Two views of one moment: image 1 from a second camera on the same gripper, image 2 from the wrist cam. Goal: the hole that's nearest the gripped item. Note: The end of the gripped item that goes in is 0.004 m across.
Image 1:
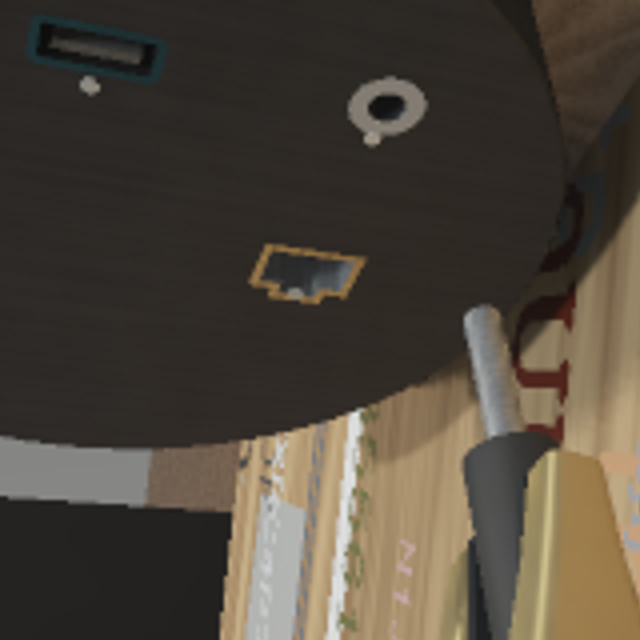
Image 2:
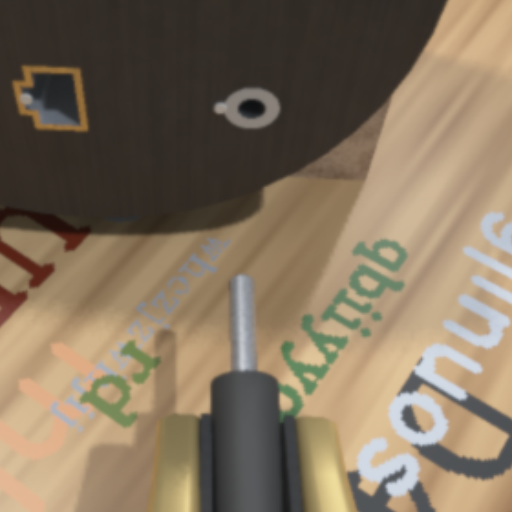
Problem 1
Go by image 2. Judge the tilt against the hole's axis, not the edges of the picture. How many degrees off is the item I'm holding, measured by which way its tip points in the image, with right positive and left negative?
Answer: -3°
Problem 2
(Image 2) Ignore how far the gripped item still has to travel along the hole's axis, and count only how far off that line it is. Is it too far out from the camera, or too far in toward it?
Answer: Too far out from the camera, 8 mm.
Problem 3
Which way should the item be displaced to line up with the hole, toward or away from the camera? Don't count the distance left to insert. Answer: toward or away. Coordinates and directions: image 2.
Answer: toward
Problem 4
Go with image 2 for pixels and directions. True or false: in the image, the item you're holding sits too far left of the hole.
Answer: True
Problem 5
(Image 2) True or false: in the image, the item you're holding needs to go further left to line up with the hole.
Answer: False
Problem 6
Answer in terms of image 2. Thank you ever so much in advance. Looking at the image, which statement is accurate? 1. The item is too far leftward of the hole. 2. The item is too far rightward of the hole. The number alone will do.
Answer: 1
